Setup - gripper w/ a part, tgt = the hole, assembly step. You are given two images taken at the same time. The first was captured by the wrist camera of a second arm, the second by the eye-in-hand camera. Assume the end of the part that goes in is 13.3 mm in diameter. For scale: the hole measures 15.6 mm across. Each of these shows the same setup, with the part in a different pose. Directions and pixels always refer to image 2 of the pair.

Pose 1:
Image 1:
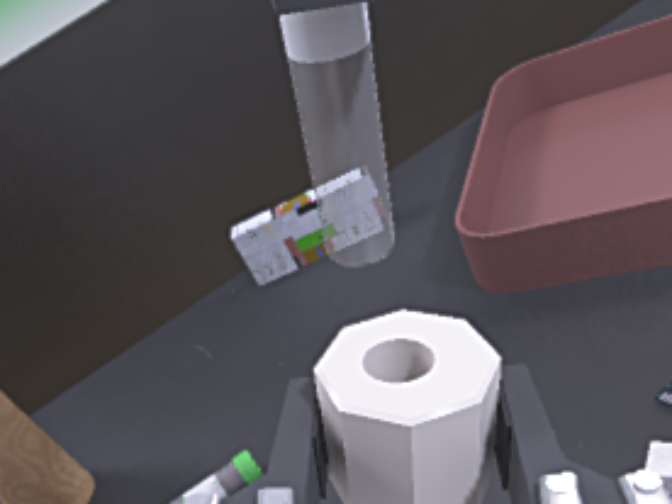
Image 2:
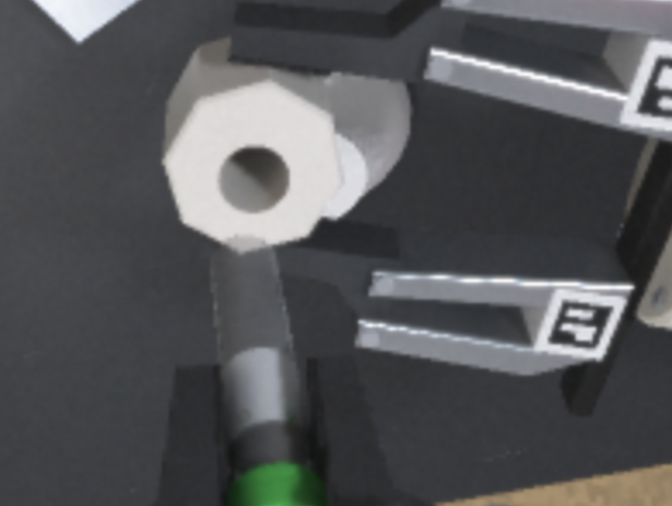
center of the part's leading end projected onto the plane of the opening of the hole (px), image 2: (239, 204)
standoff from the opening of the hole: 25.6 mm

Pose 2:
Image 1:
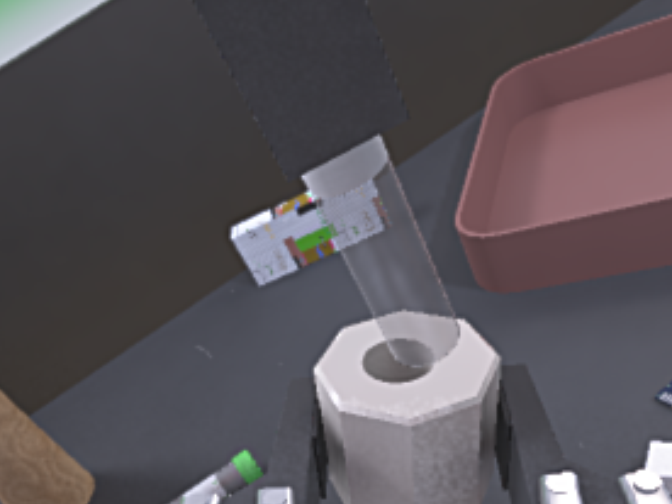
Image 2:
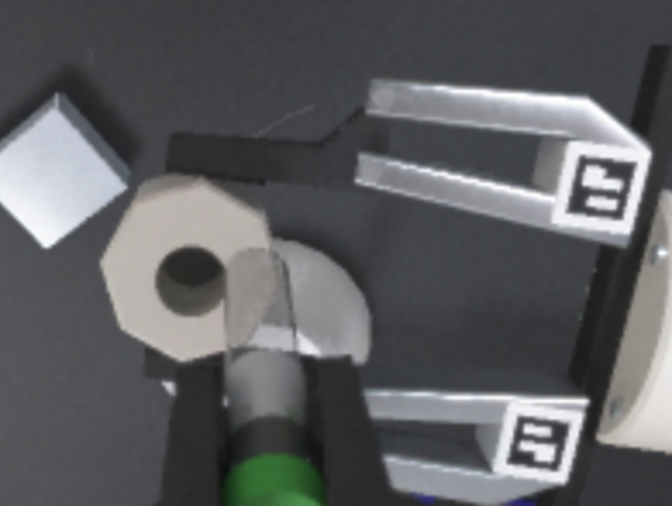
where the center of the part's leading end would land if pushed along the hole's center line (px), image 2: (253, 263)
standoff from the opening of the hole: 12.9 mm
